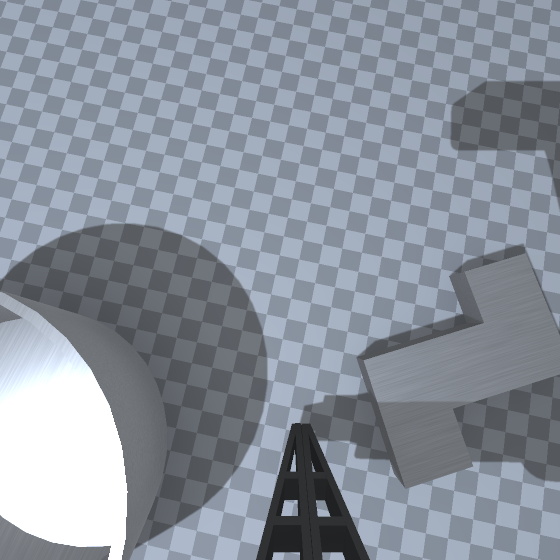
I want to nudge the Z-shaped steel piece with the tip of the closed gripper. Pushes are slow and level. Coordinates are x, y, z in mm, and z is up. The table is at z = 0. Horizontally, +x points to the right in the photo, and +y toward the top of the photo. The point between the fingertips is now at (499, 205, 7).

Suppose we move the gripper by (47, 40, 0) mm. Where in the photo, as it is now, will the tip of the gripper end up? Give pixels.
(403, 337)

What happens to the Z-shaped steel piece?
It slides, and turns clockwise by about 15° (seen from above).

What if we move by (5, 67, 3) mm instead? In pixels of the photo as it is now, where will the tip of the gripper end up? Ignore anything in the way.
(311, 278)

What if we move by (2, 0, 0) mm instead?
(305, 430)
